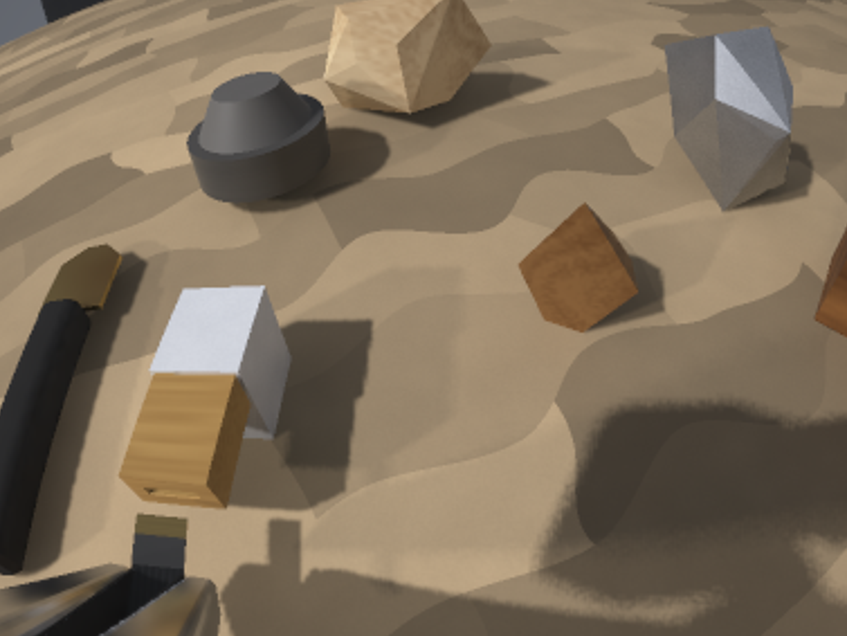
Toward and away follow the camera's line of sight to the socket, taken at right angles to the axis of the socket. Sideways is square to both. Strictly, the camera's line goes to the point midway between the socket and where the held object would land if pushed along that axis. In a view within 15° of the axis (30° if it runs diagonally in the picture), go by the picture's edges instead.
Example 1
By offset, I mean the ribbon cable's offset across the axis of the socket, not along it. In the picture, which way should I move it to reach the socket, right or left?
right

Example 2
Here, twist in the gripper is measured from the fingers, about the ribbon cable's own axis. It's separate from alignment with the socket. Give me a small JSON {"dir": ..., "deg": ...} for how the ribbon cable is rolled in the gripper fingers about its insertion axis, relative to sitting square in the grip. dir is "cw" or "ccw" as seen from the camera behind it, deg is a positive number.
{"dir": "cw", "deg": 19}

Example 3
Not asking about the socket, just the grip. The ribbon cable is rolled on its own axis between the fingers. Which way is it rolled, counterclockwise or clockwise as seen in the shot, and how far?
Clockwise, 19°

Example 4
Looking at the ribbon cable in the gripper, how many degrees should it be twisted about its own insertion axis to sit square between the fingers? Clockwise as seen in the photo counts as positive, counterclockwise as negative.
-19°

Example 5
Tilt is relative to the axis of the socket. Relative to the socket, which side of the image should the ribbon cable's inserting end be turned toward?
Right

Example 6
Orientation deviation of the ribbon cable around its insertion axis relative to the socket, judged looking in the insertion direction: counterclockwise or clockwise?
clockwise
